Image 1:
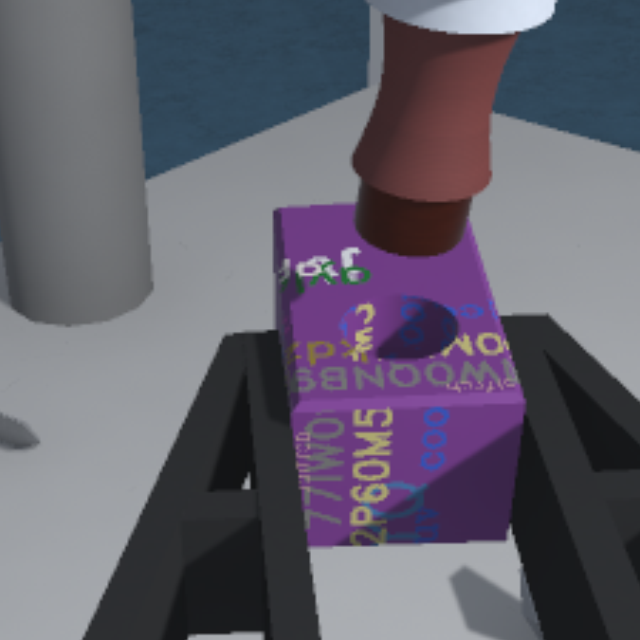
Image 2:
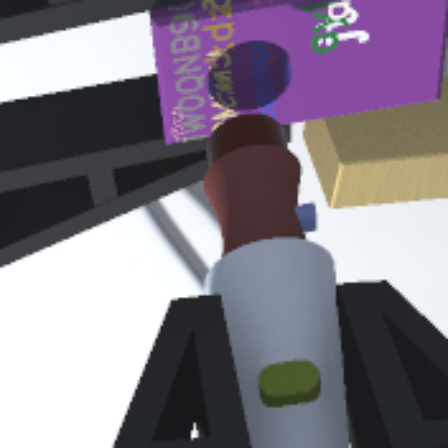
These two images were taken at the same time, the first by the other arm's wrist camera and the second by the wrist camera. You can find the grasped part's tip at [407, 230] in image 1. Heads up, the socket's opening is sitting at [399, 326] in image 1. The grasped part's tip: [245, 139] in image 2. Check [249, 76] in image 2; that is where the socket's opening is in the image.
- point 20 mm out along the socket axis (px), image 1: [411, 112]
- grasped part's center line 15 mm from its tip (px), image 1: [444, 52]
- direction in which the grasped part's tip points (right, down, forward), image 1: [-0.02, 0.76, 0.65]
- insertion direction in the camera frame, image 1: [0.11, 0.76, 0.64]
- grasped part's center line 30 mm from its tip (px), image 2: [283, 363]
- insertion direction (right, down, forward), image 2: [-0.01, -0.82, 0.57]
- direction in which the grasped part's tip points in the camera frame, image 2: [-0.04, -0.88, 0.47]
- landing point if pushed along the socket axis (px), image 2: [234, 78]
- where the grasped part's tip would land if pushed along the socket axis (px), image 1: [401, 338]

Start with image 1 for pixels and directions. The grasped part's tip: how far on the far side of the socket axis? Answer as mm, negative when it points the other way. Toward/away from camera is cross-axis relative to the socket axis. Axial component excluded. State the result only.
-1.8

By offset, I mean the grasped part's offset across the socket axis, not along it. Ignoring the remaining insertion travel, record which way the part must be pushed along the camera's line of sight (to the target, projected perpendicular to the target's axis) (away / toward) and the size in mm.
Away, 1.8 mm

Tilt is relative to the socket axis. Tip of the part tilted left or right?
Left

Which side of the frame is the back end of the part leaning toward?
Right

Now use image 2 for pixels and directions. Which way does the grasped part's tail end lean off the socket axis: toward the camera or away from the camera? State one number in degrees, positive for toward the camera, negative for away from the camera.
-7.4

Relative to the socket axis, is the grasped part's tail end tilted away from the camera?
yes
